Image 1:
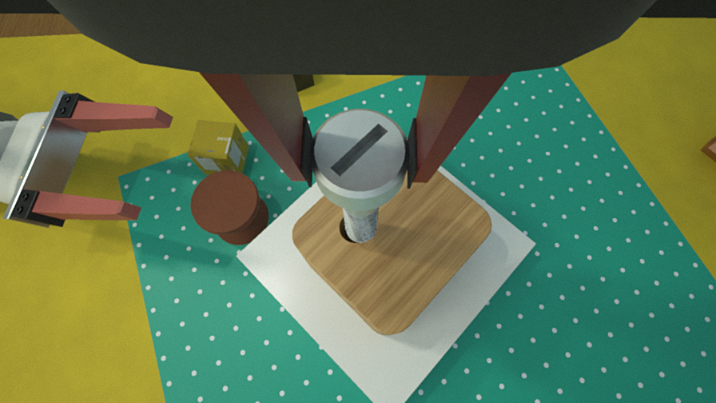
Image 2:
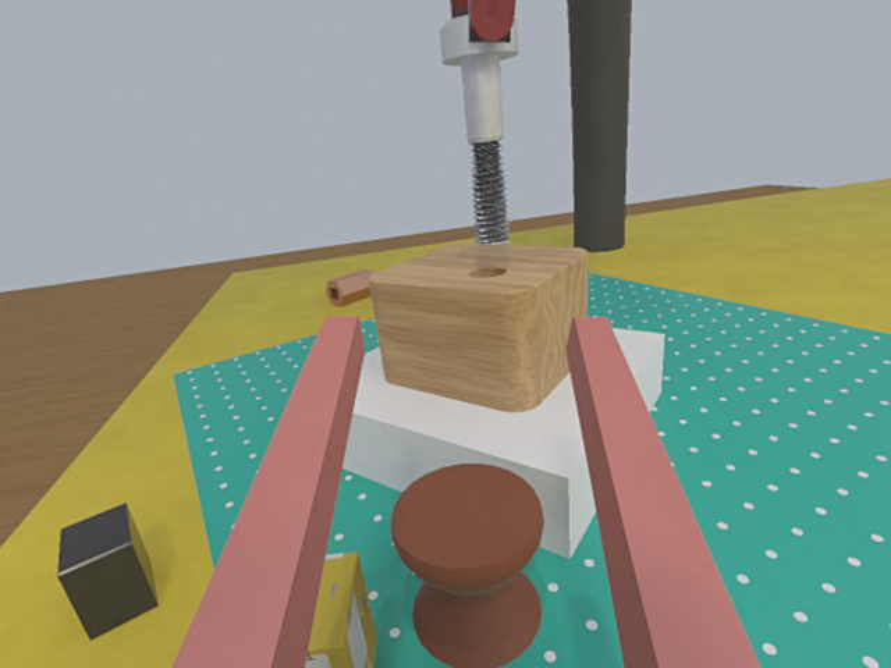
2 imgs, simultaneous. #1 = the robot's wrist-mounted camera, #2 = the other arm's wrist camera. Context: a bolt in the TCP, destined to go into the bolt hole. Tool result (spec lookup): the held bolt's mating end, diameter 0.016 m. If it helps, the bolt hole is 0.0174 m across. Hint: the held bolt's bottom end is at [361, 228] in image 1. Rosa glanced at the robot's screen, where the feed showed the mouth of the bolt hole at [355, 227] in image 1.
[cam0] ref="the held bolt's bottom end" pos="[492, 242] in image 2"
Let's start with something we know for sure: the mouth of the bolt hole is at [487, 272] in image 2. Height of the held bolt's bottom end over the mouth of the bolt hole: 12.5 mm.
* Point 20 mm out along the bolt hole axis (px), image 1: [354, 216]
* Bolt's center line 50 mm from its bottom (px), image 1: [360, 193]
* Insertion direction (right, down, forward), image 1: [0.01, 0.34, 0.94]
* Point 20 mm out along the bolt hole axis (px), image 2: [484, 228]
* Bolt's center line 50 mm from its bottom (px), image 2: [484, 123]
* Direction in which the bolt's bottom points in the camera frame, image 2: [0.10, 0.93, 0.36]
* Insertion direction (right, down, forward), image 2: [0.10, 0.93, 0.36]
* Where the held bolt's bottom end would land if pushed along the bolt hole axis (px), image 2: [494, 269]
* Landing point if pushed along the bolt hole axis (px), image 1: [361, 234]

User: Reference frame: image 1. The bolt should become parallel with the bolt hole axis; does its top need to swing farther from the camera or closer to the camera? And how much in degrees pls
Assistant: 0 deg

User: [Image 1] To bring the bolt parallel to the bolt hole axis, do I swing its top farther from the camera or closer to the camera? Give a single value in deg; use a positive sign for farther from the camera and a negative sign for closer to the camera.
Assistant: 0

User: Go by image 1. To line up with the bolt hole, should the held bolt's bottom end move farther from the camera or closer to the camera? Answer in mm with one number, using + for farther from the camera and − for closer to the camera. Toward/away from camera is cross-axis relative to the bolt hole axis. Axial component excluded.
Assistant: 4

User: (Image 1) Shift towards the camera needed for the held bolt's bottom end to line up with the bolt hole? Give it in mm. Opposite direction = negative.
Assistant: -4

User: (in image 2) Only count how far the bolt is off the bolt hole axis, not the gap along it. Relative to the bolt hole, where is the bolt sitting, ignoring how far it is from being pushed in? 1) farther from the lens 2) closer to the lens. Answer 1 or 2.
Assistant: 1

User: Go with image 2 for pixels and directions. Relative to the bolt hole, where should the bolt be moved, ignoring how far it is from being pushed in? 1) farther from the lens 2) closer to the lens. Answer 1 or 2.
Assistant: 2
